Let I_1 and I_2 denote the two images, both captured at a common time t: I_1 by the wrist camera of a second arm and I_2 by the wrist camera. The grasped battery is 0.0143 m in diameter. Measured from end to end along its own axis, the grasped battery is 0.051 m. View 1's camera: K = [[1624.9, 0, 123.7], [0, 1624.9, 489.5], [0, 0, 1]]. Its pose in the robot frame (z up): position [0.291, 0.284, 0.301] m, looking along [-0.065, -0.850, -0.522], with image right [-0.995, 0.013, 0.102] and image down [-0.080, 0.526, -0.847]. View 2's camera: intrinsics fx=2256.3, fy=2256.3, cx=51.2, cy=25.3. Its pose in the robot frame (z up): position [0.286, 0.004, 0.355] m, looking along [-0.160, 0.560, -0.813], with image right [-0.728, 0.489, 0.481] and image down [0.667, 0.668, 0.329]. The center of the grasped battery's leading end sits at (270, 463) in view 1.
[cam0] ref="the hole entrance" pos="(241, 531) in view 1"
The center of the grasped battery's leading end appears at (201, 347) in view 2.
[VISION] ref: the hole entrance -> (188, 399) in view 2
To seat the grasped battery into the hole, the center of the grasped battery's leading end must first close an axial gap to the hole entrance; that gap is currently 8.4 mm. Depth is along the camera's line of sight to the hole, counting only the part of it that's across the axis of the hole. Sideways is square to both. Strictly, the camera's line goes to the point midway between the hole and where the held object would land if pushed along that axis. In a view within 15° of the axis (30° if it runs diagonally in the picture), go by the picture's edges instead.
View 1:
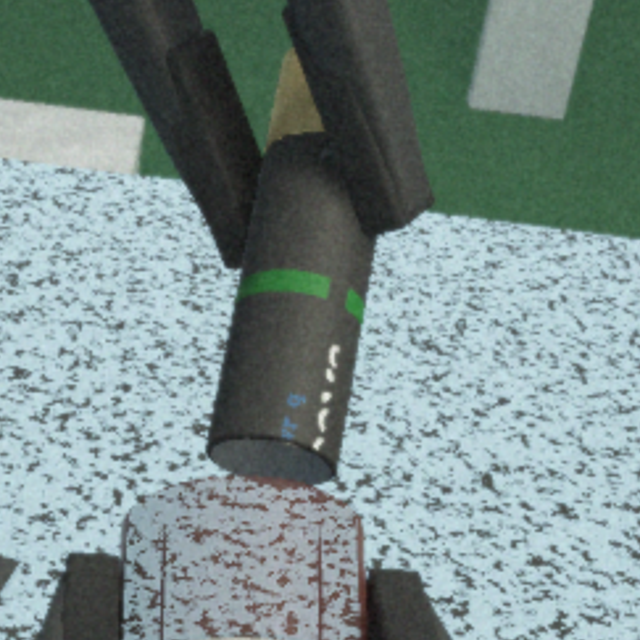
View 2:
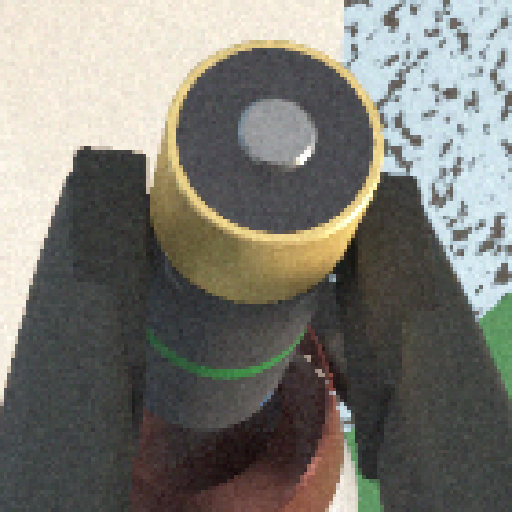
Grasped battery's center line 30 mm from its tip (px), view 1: (315, 219)
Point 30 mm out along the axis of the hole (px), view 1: (243, 293)
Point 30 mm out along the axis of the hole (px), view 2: (138, 295)
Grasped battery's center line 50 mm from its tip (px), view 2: (275, 138)
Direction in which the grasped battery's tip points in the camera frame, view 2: [-0.03, 0.40, 0.92]
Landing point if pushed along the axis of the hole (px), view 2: (212, 374)
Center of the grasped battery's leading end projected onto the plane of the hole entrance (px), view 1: (270, 534)

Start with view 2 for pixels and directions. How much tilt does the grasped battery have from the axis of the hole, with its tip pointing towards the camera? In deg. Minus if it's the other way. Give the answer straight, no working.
-6

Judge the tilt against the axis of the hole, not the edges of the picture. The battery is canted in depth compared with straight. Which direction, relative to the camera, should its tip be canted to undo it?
Toward the camera

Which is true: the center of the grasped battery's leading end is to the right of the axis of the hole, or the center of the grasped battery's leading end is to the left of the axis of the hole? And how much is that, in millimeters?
Right, 3 mm

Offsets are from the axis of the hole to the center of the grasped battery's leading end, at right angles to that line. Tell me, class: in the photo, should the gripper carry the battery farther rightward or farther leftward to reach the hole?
It should carry it farther leftward.

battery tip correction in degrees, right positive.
11

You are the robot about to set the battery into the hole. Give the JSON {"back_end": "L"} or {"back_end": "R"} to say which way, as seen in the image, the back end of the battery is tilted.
{"back_end": "R"}

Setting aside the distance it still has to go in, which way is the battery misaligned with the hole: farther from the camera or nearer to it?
Farther
